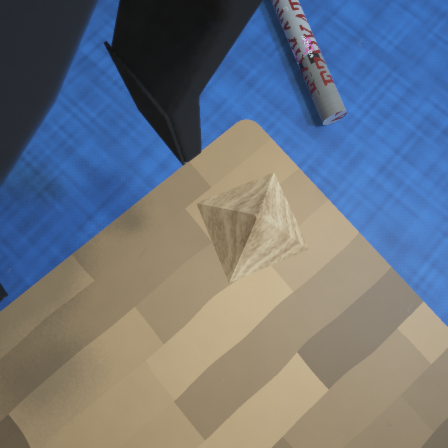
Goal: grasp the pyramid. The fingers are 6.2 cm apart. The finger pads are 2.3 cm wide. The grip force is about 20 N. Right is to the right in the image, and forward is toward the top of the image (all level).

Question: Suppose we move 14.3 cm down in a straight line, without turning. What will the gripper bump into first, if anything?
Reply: The pyramid
